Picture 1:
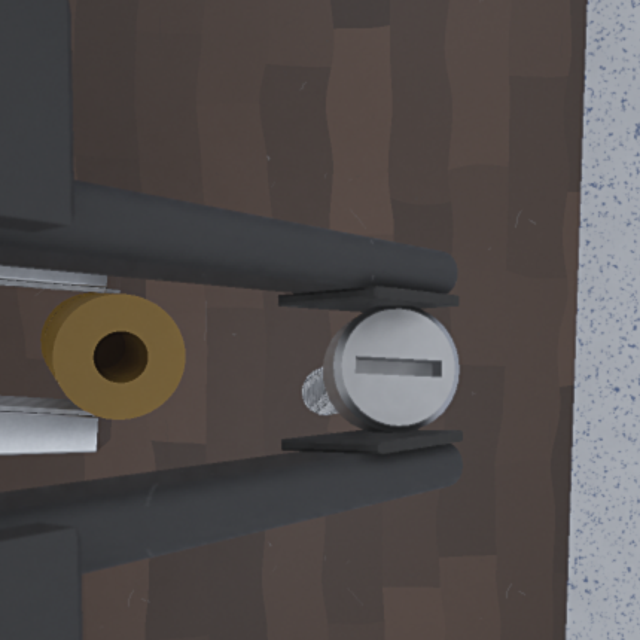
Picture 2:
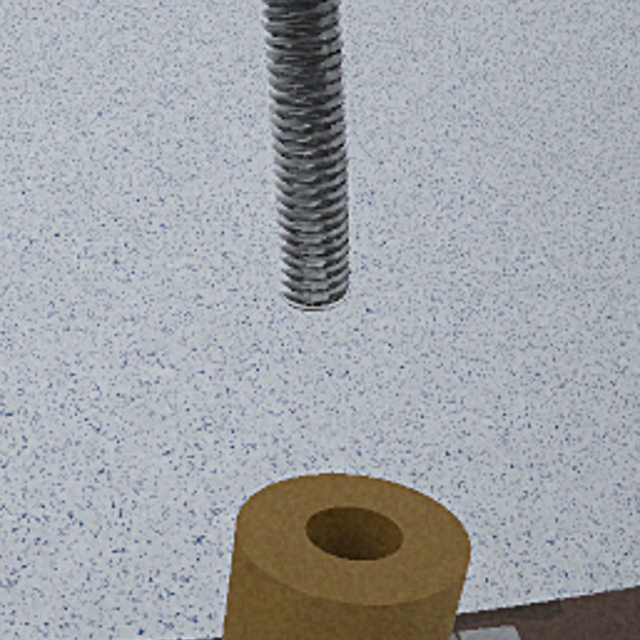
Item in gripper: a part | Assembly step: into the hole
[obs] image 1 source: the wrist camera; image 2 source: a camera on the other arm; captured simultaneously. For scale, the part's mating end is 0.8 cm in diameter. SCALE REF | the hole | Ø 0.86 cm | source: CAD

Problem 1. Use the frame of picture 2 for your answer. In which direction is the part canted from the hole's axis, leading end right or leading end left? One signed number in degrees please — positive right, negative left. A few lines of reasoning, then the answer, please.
Leading end at (315, 294)
30 mm back along its center line: (303, 31)
If it were straight, that would be at (334, 21)
The difference has a component of 27.8 px left
At about 9.82 px/mm, that's 27.8 / 9.82 = 2.8 mm
Its tail end leans asin(2.8 / 30) = 5° that way, so its leading end points right
So: 5
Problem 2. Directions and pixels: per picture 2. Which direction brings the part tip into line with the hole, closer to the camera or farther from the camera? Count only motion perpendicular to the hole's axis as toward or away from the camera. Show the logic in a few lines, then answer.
Leading end at (315, 294), hole at (354, 532)
Gap along the axis ≈ 10.2 mm
Pushed straight in, it lands at (306, 378)
Its miss has a component of 144.6 px farther from the camera
Scale that way ≈ 4.59 px/mm
Offset = 144.6 / 4.59 = 31.5 mm
So: closer
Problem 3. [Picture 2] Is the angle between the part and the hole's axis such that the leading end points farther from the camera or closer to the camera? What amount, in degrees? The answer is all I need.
12° farther
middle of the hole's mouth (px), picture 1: (121, 357)
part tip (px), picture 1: (324, 392)
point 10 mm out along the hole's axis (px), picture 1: (129, 361)
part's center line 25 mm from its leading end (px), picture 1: (354, 382)
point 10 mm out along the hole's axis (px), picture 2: (371, 429)
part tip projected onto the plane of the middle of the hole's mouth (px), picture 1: (305, 386)
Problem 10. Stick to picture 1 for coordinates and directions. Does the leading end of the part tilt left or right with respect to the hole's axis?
right
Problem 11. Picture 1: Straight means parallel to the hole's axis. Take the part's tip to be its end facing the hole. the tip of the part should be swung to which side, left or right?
left
